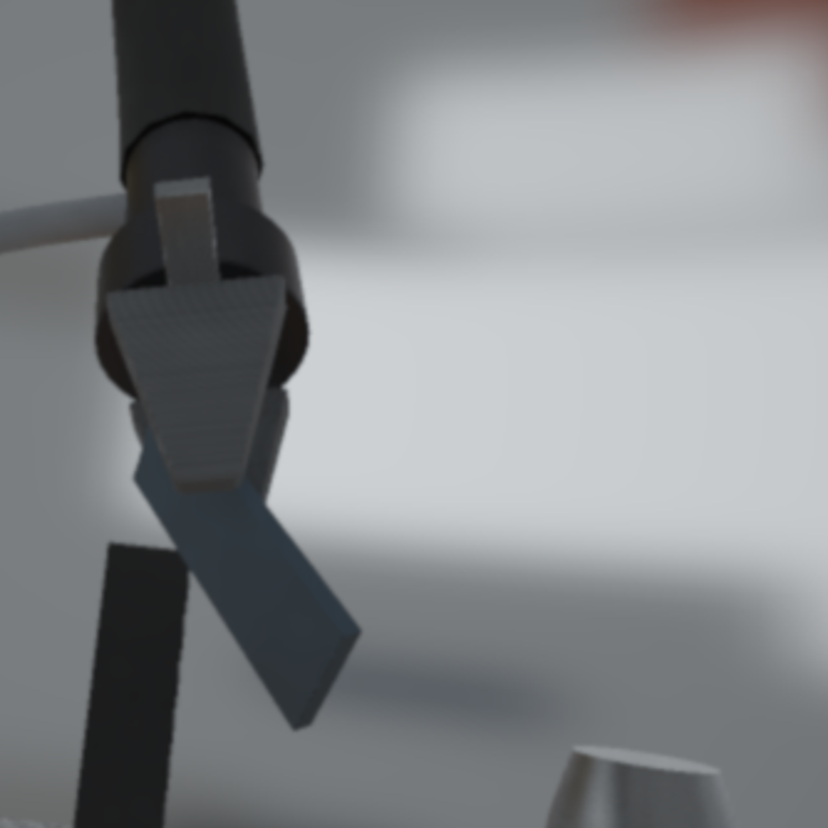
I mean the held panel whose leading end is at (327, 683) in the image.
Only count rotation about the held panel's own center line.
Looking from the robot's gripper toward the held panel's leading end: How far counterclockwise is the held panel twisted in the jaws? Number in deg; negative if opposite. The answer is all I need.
24
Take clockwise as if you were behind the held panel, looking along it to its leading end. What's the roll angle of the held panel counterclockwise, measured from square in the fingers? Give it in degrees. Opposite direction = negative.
24
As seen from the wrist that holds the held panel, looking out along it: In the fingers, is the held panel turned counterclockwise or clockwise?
counterclockwise
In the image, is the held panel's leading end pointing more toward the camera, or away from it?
toward
